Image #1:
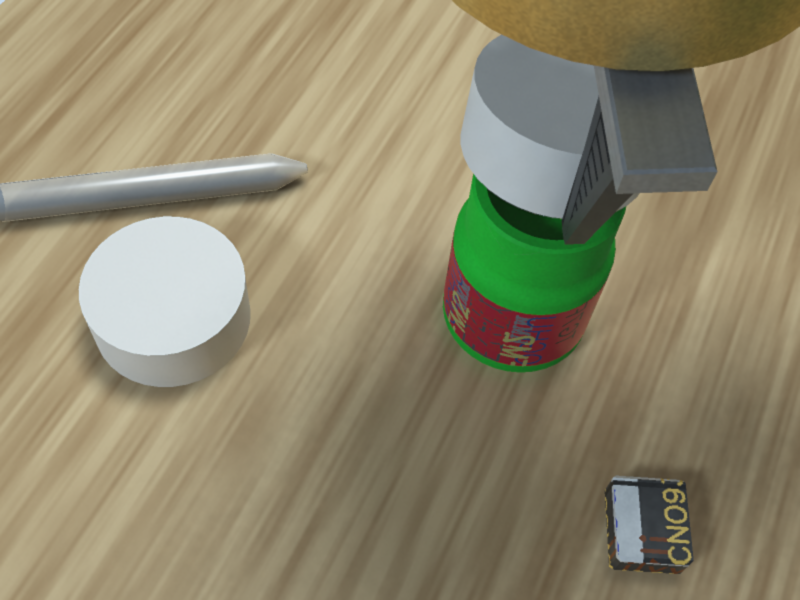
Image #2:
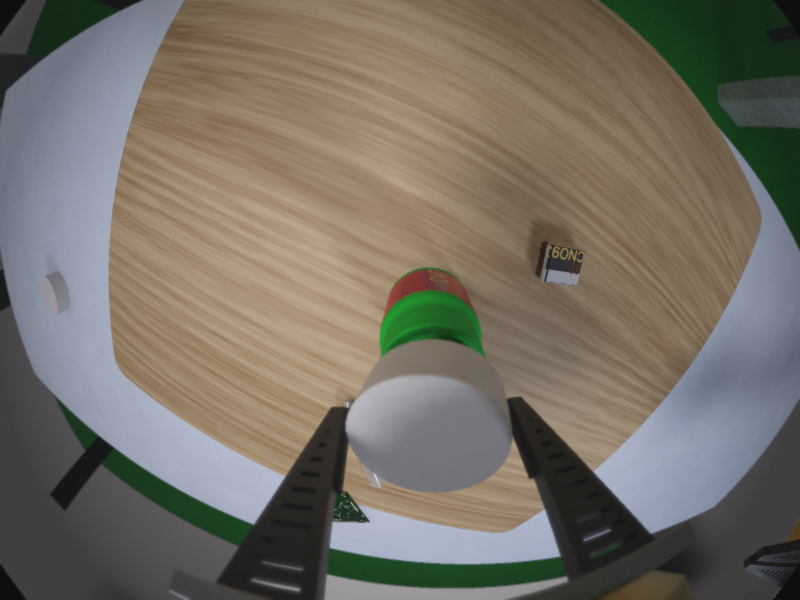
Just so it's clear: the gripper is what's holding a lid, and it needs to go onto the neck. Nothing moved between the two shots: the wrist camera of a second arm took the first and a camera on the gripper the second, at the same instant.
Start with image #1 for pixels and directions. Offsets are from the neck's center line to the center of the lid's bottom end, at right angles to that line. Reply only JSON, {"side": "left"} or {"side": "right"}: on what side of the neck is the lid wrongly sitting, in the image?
{"side": "left"}
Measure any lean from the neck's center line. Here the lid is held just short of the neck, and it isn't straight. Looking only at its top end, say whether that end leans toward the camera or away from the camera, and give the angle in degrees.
Away from the camera, 9°
